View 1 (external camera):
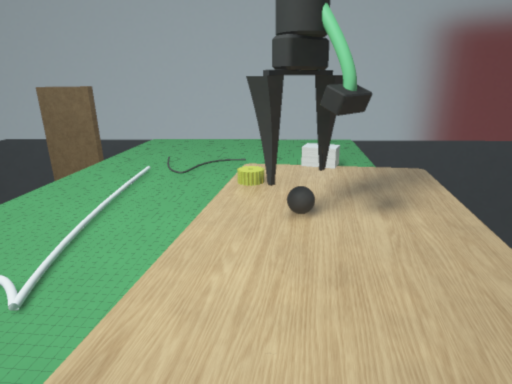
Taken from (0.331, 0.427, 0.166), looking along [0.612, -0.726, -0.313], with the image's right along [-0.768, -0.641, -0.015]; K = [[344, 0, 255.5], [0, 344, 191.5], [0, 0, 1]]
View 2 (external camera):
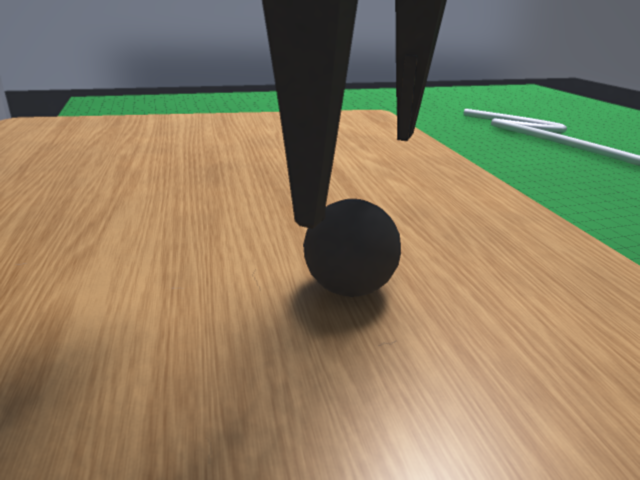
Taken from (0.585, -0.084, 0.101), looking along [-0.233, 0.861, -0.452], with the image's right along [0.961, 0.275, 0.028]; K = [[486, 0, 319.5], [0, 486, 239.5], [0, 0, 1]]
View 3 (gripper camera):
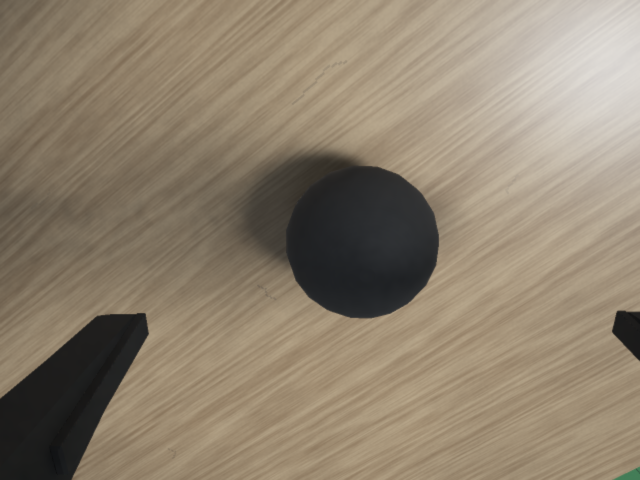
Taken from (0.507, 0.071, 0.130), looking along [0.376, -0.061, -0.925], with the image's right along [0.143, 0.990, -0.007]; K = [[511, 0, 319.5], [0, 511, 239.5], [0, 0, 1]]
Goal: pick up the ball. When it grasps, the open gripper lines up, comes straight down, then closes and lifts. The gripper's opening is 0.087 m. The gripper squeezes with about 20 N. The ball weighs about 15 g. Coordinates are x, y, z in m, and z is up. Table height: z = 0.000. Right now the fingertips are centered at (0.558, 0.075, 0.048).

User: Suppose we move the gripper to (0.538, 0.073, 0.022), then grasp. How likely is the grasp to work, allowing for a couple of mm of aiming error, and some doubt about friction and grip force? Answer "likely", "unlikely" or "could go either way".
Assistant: unlikely

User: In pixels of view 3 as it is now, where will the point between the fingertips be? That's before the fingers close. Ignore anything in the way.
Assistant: (349, 181)

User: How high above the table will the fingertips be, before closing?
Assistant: 0.022 m
